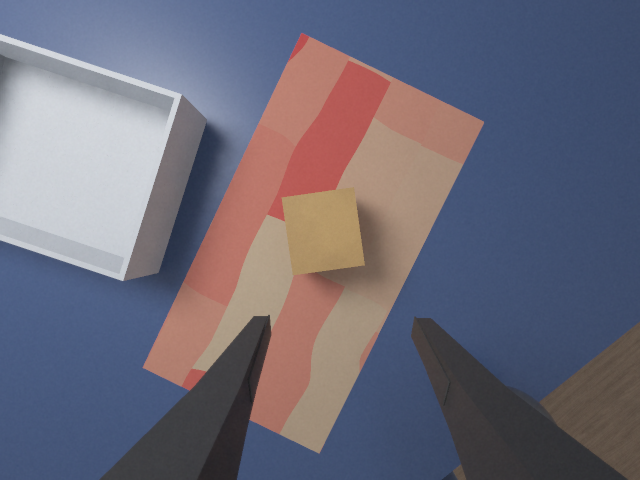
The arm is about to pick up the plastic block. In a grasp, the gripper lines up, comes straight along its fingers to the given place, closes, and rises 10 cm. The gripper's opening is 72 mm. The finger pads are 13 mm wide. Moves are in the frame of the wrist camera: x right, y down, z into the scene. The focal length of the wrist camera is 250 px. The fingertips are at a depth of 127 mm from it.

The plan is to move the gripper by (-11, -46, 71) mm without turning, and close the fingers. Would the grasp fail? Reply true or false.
true

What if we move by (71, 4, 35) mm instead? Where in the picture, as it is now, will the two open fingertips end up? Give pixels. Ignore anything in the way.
(390, 312) and (502, 313)

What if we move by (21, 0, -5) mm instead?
(312, 328) and (460, 330)

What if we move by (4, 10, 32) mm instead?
(286, 323) and (399, 325)

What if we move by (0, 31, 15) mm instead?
(276, 370) and (402, 371)
